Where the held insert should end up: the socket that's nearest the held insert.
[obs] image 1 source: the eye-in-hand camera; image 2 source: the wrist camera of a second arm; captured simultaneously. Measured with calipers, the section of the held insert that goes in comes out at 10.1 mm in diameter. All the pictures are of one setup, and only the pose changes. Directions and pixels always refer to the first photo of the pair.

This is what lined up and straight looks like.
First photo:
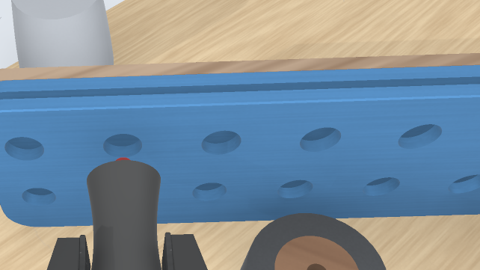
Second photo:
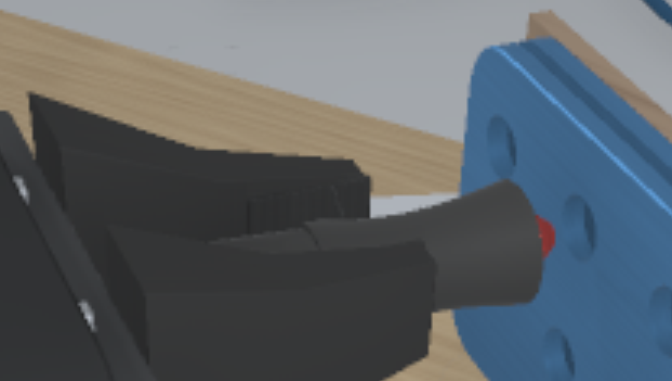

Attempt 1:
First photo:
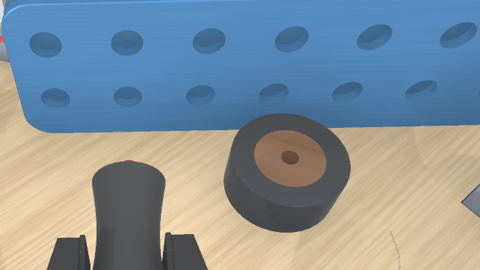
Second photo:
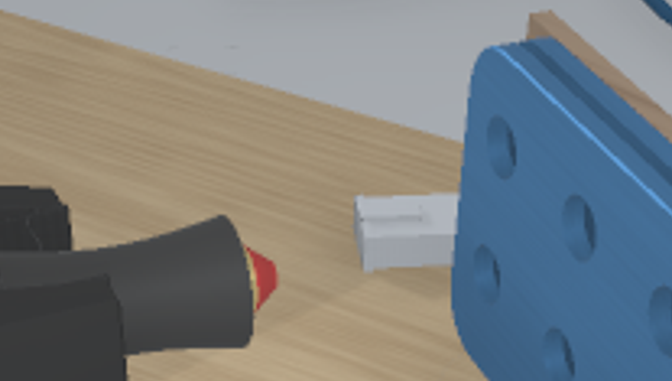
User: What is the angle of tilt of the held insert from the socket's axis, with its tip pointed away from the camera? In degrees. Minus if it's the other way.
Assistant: 1
